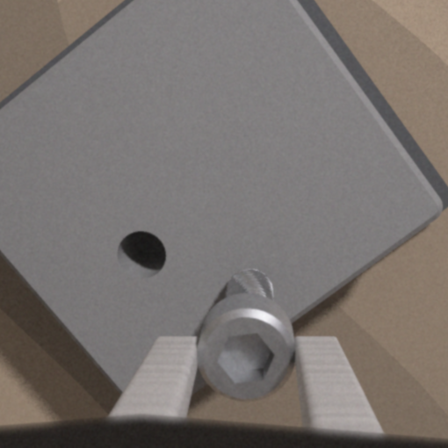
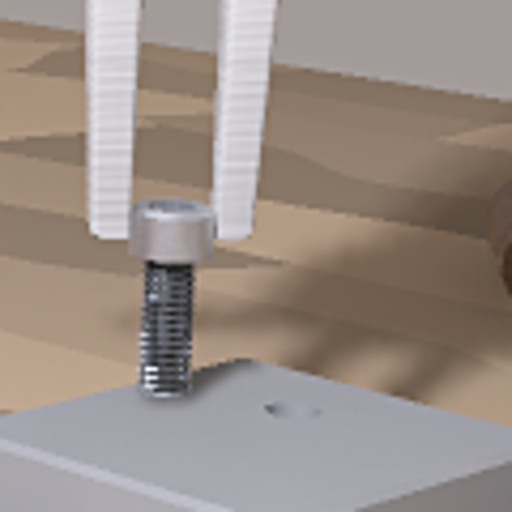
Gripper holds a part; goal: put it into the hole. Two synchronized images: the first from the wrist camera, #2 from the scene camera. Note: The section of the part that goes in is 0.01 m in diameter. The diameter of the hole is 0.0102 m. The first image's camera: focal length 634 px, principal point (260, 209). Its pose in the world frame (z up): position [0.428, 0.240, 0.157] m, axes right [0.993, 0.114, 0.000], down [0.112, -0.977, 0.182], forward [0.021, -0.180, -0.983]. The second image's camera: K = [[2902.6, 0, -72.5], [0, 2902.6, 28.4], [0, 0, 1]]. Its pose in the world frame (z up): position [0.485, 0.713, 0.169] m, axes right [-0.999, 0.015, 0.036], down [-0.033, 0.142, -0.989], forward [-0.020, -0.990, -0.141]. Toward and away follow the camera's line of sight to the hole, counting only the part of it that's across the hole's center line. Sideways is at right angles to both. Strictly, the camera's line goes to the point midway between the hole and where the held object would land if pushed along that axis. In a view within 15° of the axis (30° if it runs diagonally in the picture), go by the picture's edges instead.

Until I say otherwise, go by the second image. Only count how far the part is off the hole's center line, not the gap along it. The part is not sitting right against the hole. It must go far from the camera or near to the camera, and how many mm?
Near to the camera, by 1 mm.
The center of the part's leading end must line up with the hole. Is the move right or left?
right
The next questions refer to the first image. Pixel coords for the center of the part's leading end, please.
(249, 290)
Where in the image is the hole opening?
(141, 254)
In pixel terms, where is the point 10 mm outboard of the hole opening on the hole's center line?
(132, 267)
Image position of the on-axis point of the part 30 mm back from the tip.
(246, 347)
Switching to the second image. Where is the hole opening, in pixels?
(293, 410)
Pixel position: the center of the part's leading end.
(163, 390)
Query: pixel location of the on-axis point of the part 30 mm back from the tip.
(171, 228)
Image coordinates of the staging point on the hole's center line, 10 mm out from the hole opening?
(296, 356)
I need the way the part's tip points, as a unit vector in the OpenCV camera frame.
[-0.04, 0.99, 0.14]
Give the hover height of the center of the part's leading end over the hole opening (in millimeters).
2 mm
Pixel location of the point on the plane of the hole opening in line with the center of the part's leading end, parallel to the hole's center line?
(162, 400)
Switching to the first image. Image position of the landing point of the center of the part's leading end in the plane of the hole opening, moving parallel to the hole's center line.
(250, 287)
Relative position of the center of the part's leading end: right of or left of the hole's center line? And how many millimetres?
right, 24 mm
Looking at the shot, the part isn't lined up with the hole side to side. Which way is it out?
Right
